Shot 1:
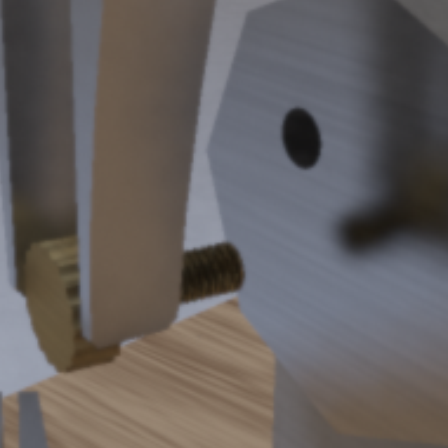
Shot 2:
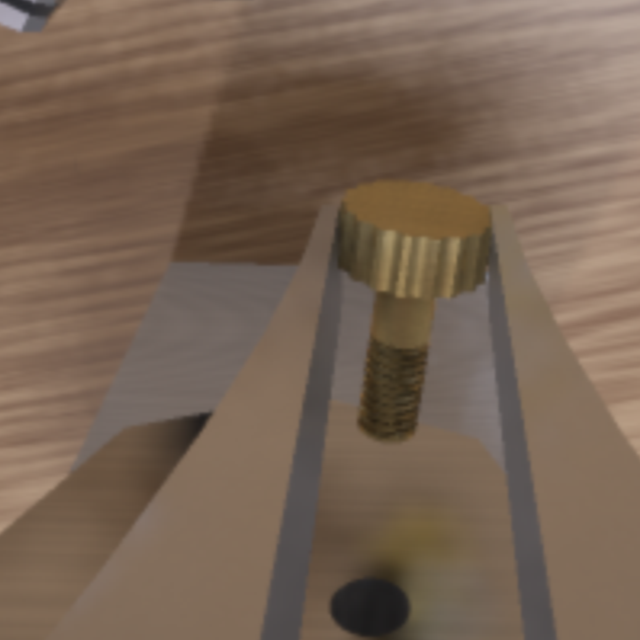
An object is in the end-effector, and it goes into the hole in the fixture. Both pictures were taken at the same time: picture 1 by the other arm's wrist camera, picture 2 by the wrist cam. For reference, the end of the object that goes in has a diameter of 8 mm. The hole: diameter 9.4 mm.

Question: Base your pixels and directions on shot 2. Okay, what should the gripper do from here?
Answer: Swing the object's rear end 6 degrees left, pivoting on its leading end. Move the object 1.2 mm left and 18.5 mm toward the camera. Then slide it straight in.
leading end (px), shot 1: x=232, y=266
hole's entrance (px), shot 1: x=301, y=138
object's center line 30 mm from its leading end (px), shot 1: x=49, y=307
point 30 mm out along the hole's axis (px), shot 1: x=129, y=173
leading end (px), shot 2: x=386, y=427
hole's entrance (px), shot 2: x=370, y=606
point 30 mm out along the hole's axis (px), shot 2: x=378, y=373
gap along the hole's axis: 11.4 mm
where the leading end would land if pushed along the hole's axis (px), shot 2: x=383, y=504
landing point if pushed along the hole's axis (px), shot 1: x=293, y=251

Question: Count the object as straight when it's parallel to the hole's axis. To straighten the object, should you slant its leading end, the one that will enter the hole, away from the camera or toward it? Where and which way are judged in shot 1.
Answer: away
